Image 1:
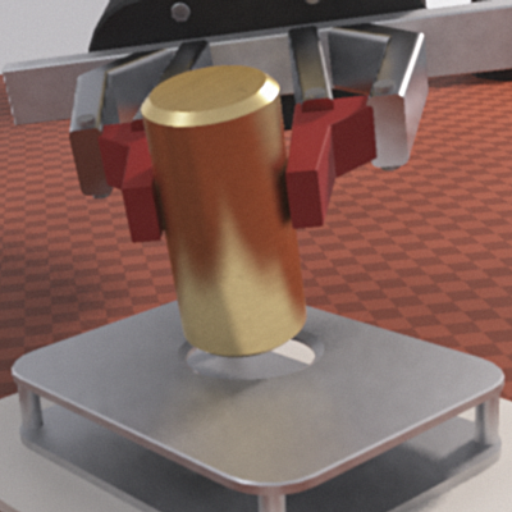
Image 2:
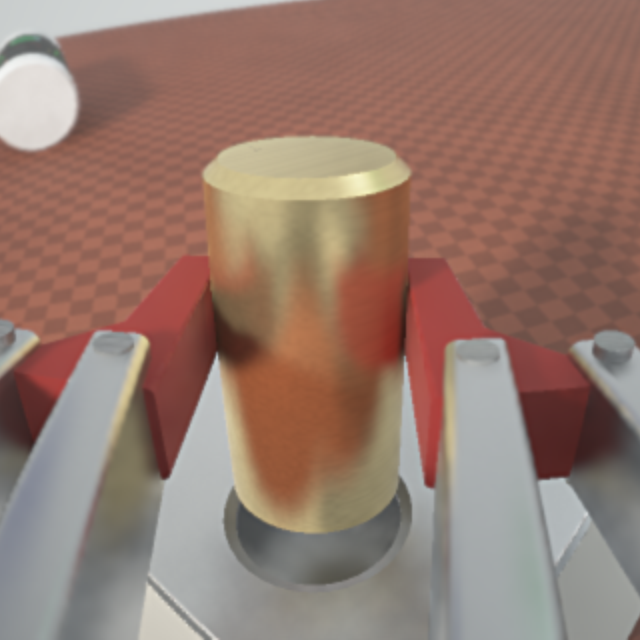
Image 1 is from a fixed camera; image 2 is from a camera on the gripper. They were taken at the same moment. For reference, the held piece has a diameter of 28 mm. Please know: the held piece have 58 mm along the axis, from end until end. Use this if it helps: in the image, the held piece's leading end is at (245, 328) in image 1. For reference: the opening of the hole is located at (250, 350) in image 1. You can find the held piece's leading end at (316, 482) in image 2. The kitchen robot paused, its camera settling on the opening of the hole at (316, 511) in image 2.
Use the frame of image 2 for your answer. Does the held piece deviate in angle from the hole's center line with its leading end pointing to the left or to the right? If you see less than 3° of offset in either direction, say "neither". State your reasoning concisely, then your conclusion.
Leading end at (316, 482)
50 mm back along its center line: (307, 209)
If it were straight, that would be at (275, 242)
The difference has a component of 38.4 px to the right
At about 7.69 px/mm, that's 38.4 / 7.69 = 5.0 mm
Its top leans asin(5.0 / 50) = 6° that way, so its leading end points to the left
=> left
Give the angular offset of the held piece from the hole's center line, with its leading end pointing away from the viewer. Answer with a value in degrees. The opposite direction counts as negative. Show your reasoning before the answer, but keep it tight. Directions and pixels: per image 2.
Leading end at (316, 482)
50 mm back along its center line: (307, 209)
If it were straight, that would be at (275, 242)
The difference has a component of 35.0 px away from the viewer
At about 3.91 px/mm, that's 35.0 / 3.91 = 9.0 mm
Its top leans asin(9.0 / 50) = 10° that way, so its leading end points toward the viewer
=> -10
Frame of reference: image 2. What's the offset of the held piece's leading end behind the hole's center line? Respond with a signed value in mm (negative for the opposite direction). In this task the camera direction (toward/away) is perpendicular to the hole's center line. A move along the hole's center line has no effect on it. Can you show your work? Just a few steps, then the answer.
Image 2: leading end at (316, 482), hole at (316, 511)
Image 1: leading end at (245, 328), hole at (250, 350)
Let g be the gap along the axis, d the offset away from image 2's camera, and s the offset to the right in image 2
s ≈ 0.9 mm
In image 2 it looks 5.1 mm out along the axis: 0.55 g + 0.84 d - 0.01 s = 5.1
In image 1 it looks 5.1 mm out along the axis: 0.93 g - 0.38 d - 0.03 s = 5.1
Solving: g = 6.3 mm, d = 2.0 mm
=> 2.0
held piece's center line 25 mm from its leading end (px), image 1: (230, 230)
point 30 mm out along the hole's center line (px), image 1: (243, 224)
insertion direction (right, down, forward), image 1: [0.09, 0.93, 0.37]
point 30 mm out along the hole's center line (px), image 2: (295, 401)
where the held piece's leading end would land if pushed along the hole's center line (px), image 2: (320, 501)
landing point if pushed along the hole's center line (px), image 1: (246, 353)
